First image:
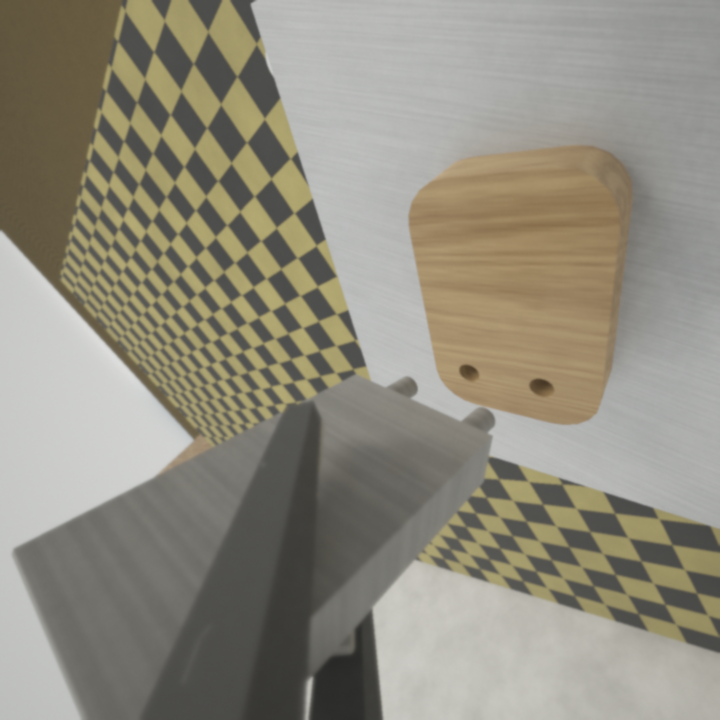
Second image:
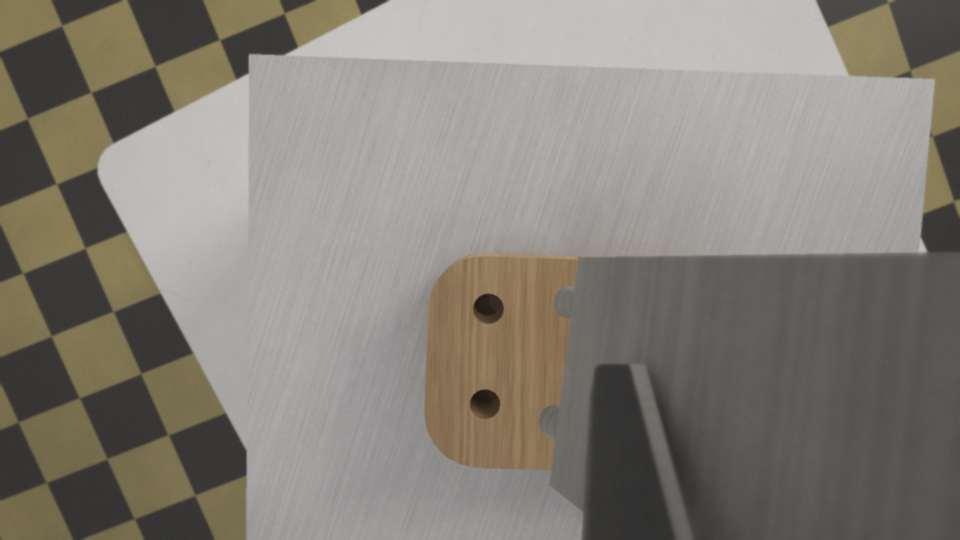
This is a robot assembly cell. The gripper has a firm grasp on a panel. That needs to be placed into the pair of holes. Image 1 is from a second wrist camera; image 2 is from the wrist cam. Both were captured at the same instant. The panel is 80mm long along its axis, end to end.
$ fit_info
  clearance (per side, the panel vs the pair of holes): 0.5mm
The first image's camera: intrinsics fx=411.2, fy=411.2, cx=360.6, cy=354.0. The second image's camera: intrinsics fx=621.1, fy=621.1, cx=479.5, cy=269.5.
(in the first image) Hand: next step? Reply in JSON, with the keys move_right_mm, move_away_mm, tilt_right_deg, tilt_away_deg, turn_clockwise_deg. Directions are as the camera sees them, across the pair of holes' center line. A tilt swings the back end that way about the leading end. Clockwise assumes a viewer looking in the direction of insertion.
{"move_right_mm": 9.9, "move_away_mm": 8.9, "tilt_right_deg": 12, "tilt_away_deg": 15, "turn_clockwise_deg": -6}
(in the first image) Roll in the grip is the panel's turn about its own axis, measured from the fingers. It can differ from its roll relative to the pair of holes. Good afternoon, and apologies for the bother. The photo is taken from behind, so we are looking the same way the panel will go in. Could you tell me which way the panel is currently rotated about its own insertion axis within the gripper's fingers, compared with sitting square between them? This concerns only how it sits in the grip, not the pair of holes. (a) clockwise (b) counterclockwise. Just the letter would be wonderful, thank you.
a
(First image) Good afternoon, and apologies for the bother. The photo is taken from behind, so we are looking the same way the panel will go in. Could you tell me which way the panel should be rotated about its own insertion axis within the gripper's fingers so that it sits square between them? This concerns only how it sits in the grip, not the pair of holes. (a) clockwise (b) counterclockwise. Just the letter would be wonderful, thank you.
b
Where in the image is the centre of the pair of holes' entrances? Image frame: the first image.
(503, 380)
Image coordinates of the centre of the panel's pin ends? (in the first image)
(445, 400)
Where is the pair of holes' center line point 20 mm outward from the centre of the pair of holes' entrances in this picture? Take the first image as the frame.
(476, 429)
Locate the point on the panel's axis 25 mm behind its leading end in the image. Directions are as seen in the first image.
(380, 448)
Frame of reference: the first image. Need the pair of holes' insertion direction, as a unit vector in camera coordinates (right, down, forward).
[0.55, -0.60, 0.58]
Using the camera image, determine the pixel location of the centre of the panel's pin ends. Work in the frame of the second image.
(559, 360)
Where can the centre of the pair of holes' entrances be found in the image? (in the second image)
(486, 356)
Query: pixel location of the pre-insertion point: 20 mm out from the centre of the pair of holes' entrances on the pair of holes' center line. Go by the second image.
(488, 380)
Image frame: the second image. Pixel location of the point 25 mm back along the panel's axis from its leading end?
(640, 388)
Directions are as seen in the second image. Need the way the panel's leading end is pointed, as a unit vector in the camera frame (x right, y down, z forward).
[-0.32, -0.01, 0.95]
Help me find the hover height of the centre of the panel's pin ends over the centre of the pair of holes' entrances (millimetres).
23.8 mm
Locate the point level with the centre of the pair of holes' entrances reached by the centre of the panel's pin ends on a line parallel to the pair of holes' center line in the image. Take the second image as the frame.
(545, 335)
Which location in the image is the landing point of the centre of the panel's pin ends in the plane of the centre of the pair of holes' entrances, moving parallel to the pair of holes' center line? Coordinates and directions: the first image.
(482, 342)
